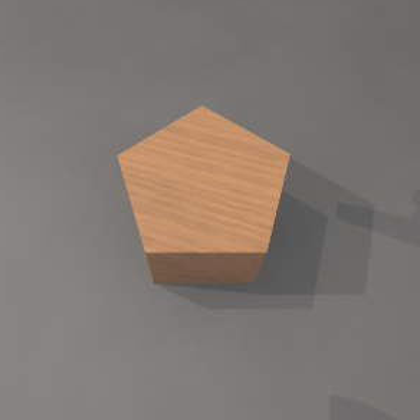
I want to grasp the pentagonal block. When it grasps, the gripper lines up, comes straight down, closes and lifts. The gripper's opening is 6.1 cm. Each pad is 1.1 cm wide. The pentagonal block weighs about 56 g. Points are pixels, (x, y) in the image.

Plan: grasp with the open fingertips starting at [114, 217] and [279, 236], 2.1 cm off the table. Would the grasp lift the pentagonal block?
Yes.
